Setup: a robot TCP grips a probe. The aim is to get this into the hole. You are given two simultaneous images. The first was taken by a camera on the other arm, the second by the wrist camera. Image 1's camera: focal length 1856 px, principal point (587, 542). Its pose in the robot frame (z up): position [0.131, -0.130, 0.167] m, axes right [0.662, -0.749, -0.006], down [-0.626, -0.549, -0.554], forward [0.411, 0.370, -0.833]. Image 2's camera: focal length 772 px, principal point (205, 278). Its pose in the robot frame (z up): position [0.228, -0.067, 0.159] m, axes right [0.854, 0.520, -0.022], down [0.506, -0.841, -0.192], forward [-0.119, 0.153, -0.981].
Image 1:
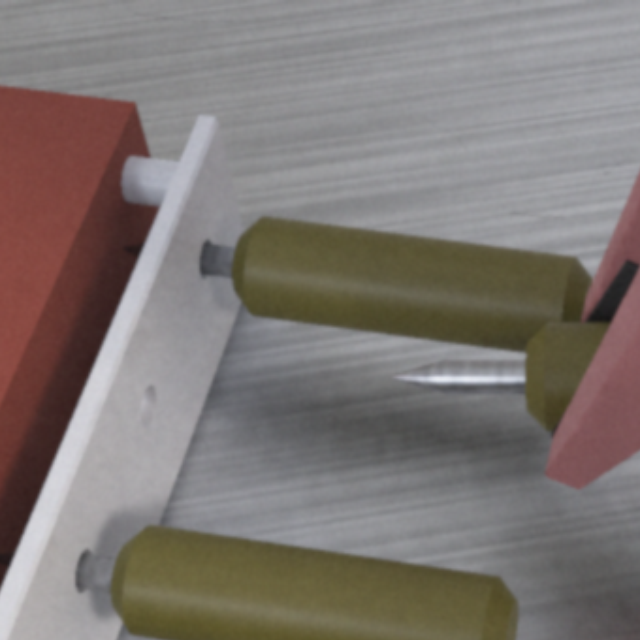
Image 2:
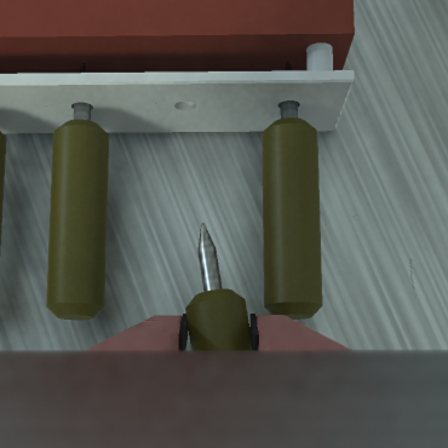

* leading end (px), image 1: (394, 376)
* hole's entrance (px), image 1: (148, 406)
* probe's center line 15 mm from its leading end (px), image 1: (542, 377)
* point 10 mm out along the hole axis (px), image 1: (241, 419)
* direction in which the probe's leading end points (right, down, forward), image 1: [-1.00, -0.01, 0.04]
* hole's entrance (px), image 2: (185, 106)
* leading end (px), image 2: (202, 223)
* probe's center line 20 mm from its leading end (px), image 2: (219, 328)
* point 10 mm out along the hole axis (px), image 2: (185, 153)
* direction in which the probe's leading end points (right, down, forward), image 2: [-0.15, -0.97, 0.21]
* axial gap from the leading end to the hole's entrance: 26 mm
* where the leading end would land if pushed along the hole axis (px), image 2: (202, 93)
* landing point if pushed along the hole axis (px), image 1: (148, 342)

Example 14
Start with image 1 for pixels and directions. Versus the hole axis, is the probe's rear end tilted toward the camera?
no

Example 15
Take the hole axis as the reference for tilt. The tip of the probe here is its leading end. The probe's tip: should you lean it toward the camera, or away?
away

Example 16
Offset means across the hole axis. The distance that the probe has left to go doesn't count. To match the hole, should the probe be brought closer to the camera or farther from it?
Farther

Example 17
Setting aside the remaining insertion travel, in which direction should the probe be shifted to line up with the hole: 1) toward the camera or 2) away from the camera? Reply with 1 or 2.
2

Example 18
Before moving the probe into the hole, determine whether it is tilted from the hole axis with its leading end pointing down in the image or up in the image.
down

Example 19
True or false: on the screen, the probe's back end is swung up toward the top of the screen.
True

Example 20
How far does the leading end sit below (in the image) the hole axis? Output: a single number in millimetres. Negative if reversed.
-6

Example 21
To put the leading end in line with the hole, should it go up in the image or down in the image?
down

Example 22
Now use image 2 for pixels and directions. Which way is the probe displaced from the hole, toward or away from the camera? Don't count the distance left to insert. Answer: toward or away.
toward

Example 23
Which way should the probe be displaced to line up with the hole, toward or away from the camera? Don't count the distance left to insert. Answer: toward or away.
away
